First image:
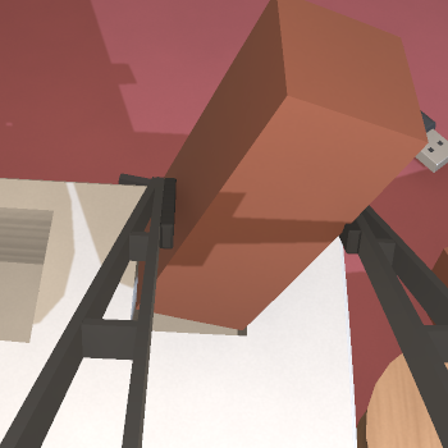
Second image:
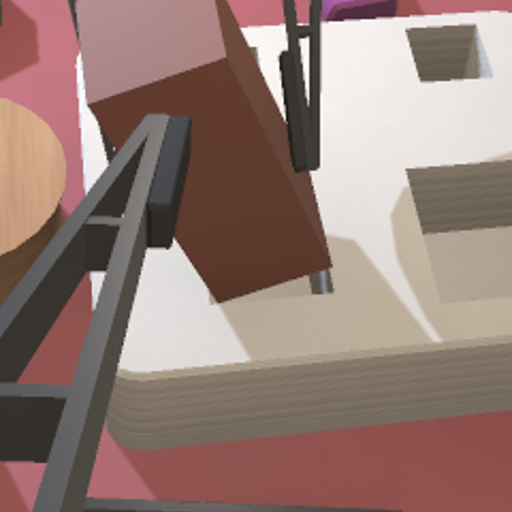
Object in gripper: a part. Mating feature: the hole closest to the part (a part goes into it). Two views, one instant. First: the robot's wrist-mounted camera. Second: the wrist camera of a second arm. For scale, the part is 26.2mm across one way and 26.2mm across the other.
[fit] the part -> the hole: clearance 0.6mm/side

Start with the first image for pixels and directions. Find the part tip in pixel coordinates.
(191, 271)

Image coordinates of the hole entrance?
(190, 282)

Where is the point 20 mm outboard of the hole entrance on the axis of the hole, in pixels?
(193, 236)

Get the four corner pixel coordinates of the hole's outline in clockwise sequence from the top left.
(139, 233), (247, 239), (246, 336), (129, 329)

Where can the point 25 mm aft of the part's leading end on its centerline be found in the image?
(235, 214)

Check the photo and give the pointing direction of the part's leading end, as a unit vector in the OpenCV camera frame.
[-0.37, 0.57, 0.74]

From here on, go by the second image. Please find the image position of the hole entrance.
(263, 247)

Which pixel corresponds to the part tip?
(265, 237)

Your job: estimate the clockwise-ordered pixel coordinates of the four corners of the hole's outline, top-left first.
(196, 204), (314, 194), (334, 292), (210, 304)

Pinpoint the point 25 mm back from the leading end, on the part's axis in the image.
(229, 173)

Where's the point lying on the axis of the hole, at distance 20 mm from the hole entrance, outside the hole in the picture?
(268, 192)

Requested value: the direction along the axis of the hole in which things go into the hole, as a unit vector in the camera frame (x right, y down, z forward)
[-0.06, 0.65, 0.76]

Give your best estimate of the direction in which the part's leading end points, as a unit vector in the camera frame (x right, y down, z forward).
[0.28, 0.58, 0.77]

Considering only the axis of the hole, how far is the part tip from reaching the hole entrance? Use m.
0.005 m

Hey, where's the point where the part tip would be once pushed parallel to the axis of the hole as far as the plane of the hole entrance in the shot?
(264, 249)

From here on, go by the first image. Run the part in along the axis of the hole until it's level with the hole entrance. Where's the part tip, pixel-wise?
(190, 281)

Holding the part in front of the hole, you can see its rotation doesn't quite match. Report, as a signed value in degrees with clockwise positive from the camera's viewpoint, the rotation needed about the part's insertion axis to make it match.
+2 degrees

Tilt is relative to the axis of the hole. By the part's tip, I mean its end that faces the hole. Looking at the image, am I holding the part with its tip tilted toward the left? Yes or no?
Yes

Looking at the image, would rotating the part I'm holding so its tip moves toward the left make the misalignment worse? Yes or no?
Yes
